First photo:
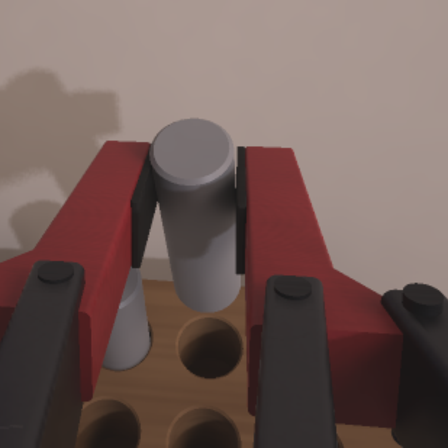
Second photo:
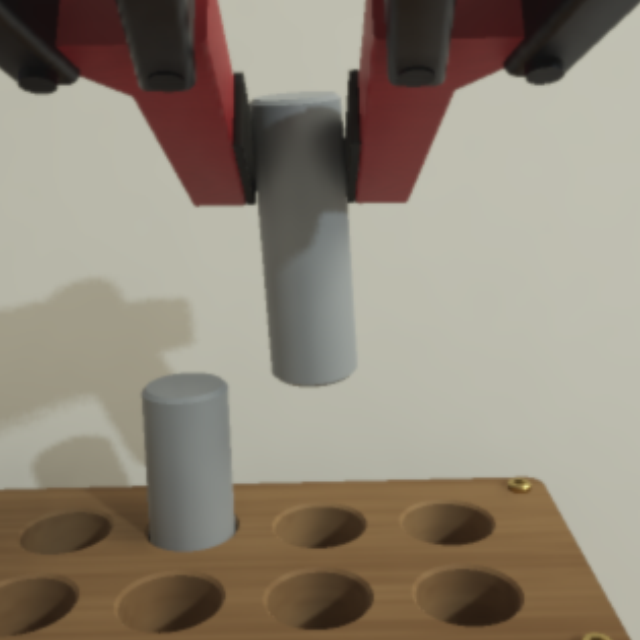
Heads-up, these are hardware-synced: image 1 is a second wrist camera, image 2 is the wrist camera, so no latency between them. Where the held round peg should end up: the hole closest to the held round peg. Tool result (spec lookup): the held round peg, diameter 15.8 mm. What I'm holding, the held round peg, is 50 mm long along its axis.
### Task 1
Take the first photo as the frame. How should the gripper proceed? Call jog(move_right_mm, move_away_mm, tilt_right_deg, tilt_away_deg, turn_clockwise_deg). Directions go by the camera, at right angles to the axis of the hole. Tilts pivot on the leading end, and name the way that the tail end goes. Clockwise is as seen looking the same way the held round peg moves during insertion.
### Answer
jog(-0.1, 0.1, 2, 4, 0)
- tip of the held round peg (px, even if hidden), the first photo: x=207, y=281
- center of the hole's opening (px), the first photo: x=209, y=345
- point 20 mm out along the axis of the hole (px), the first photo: x=207, y=304
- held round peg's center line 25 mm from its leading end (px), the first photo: x=200, y=223
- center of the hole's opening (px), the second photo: x=319, y=524
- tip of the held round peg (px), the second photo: x=314, y=371
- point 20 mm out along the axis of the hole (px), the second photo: x=316, y=421
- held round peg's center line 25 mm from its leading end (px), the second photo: x=305, y=238
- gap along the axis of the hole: 29.7 mm
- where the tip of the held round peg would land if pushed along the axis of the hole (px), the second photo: x=319, y=524
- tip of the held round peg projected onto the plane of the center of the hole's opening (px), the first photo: x=209, y=346
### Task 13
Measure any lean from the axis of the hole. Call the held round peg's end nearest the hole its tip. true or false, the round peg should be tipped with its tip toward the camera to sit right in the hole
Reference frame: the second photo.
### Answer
true
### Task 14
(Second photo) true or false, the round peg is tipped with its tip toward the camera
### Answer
false
